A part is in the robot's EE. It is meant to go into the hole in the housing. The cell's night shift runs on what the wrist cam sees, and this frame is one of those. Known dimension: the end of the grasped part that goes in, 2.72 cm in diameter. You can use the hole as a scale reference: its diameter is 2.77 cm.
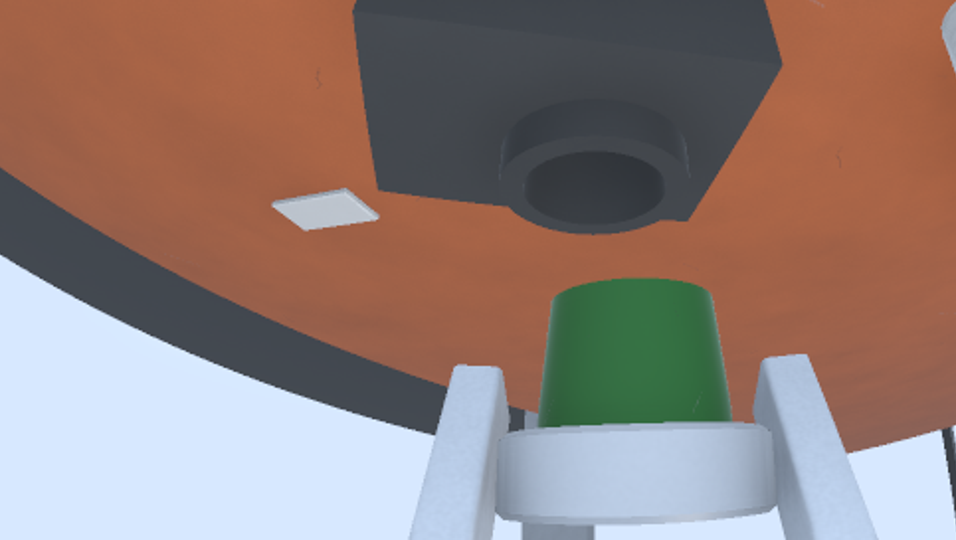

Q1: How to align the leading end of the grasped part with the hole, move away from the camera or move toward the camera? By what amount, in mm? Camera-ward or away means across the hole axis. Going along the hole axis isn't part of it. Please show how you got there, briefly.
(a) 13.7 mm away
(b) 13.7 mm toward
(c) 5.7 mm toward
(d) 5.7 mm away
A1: Leading end at x=631, y=305, hole at x=594, y=191
Gap along the axis ≈ 28.9 mm
Pushed straight in, it lands at x=625, y=150
Its miss has a component of 40.0 px toward the camera
Scale that way ≈ 2.91 px/mm
Offset = 40.0 / 2.91 = 13.7 mm
So: a
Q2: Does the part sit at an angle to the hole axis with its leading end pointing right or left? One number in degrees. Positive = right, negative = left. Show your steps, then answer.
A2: Leading end at x=631, y=305
30 mm back along its center line: x=636, y=501
If it were straight, that would be at x=637, y=500
The difference has a component of 1.4 px left
At about 7.41 px/mm, that's 1.4 / 7.41 = 0.2 mm
Its rear end leans asin(0.2 / 30) = 0° that way
So: 0
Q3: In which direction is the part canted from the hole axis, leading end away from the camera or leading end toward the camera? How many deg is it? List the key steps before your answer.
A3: If it were straight, the part would be seen about 69° from end-on
It's seen about 72° from end-on
Its rear end leans 72 - 69 = 3° away from the camera, so its leading end points toward the camera
So: 3° toward
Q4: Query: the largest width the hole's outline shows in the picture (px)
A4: 143
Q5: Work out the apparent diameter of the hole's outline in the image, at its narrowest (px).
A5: 73
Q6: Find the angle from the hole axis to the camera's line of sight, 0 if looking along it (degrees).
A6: 59
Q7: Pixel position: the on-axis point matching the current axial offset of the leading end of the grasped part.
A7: x=595, y=333
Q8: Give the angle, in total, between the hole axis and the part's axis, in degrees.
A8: 3
